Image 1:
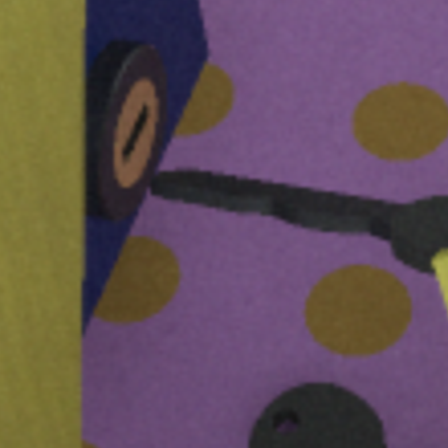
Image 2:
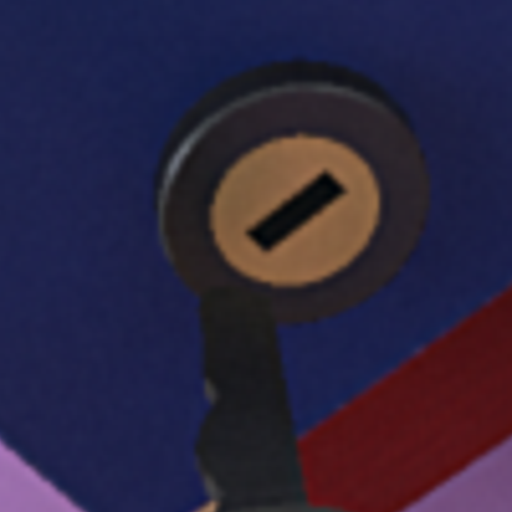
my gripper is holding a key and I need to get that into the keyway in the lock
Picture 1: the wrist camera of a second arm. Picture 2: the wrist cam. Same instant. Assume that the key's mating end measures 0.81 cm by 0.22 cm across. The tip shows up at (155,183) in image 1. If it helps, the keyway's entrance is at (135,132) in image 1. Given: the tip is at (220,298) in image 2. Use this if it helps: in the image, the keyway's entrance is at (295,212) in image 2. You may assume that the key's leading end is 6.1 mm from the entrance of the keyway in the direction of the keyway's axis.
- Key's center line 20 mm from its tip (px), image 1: (303,208)
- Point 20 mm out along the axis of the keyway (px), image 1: (280,162)
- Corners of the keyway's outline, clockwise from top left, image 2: (243,232), (326,168), (347,191), (265,254)
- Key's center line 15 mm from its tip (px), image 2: (235,396)
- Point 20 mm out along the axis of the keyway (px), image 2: (332,347)
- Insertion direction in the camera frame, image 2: [-0.10, -0.69, 0.72]
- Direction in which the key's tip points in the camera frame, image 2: [-0.05, -0.65, 0.75]
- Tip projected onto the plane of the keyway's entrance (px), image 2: (212,258)
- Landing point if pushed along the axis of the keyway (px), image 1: (111,174)

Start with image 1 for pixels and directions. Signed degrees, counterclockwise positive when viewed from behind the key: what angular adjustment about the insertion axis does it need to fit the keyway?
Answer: +31.8

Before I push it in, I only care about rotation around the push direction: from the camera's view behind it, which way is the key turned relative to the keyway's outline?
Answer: Clockwise

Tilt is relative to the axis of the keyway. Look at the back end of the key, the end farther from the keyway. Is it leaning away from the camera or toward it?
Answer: Toward it

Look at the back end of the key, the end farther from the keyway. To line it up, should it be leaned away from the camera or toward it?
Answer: Away

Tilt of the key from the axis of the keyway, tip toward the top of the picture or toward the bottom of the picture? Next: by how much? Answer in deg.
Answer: 2.2° down

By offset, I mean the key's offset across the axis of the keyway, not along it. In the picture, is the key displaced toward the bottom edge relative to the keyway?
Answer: Yes

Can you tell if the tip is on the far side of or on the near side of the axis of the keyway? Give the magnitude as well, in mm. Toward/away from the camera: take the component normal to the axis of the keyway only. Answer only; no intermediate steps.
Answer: 5.8 mm to the near side
